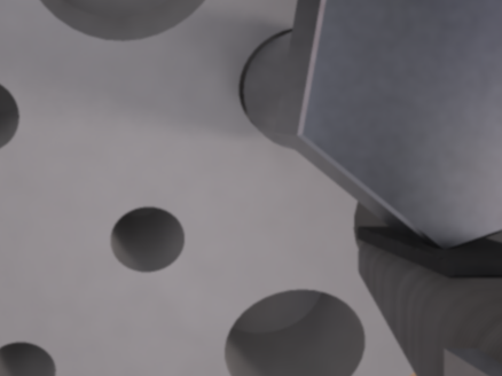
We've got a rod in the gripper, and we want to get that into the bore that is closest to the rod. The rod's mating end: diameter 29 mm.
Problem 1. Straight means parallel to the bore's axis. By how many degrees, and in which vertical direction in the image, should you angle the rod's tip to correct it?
19° up
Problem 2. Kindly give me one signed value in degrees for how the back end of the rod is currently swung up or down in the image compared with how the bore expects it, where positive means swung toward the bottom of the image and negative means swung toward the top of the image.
-19°
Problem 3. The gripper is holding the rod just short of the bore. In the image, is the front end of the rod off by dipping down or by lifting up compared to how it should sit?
down
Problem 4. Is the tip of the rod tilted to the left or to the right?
The tip is tilted to the right.
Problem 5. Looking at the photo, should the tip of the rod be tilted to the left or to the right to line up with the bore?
To the left.
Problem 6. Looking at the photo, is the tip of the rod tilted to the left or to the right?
To the right.
